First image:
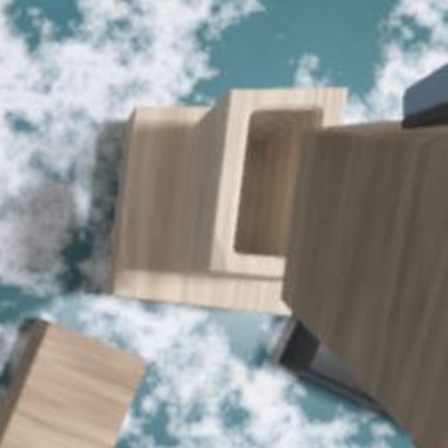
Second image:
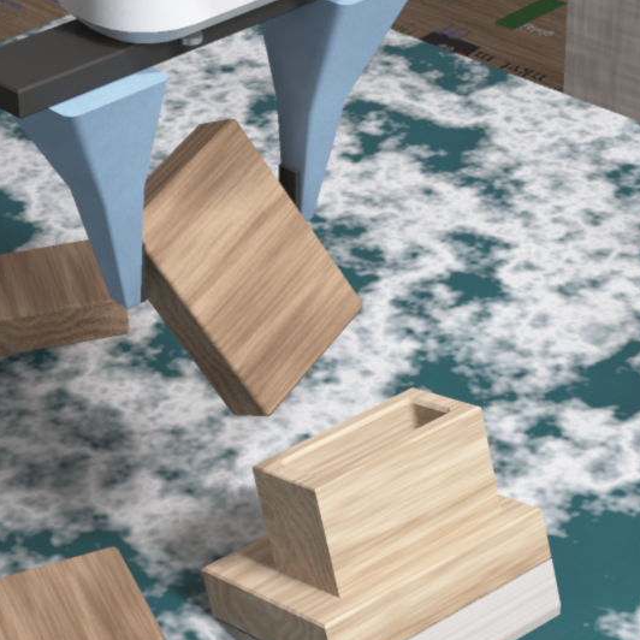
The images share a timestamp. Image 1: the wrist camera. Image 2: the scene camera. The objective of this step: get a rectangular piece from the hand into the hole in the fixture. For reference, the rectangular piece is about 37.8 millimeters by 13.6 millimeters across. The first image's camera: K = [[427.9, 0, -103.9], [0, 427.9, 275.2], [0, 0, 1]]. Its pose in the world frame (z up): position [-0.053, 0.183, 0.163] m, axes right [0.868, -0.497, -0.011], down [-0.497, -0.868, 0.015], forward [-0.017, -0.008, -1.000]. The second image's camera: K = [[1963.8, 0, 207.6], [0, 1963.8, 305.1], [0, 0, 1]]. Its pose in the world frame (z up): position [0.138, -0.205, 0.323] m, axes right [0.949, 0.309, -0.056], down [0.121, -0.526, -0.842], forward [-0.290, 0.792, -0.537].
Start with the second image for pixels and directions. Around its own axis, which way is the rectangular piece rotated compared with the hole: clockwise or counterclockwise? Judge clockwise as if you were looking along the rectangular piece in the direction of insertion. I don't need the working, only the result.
Counterclockwise
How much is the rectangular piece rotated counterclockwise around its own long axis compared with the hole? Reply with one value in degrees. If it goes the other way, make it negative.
7
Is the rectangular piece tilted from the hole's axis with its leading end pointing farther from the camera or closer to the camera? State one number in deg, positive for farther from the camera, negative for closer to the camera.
7
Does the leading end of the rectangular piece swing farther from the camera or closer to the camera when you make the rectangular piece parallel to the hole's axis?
Closer
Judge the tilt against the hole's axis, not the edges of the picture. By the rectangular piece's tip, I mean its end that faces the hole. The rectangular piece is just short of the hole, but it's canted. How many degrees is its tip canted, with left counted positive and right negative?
-20°
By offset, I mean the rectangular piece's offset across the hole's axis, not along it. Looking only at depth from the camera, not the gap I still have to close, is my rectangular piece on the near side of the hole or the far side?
It's on the near side.
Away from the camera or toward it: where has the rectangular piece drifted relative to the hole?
Toward it
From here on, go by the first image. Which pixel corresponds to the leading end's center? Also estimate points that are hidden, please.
(331, 218)
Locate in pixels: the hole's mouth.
(275, 182)
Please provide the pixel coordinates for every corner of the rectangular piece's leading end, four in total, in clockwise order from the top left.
(307, 132), (387, 124), (354, 299), (283, 297)
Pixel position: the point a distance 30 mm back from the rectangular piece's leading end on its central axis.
(422, 260)
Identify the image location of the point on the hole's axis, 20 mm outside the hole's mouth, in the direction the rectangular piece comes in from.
(325, 161)
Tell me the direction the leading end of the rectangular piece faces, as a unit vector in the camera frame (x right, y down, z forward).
[0.41, -0.32, 0.85]
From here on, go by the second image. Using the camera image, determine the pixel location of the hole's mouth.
(366, 435)
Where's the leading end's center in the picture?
(300, 361)
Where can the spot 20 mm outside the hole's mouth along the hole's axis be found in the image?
(349, 357)
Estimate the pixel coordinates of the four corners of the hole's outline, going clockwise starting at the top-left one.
(282, 461), (409, 398), (449, 410), (319, 475)
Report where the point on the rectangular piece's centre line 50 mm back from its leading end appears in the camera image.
(178, 191)
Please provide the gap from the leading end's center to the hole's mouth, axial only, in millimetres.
24.2 mm
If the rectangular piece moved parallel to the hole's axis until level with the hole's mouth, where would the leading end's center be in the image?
(322, 457)
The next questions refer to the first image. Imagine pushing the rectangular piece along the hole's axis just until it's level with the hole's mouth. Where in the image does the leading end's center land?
(269, 231)
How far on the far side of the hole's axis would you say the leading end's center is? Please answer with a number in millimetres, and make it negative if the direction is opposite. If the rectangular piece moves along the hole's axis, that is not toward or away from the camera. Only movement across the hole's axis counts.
-5.5
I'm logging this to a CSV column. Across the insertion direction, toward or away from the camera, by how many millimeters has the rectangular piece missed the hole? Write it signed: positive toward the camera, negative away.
5.5
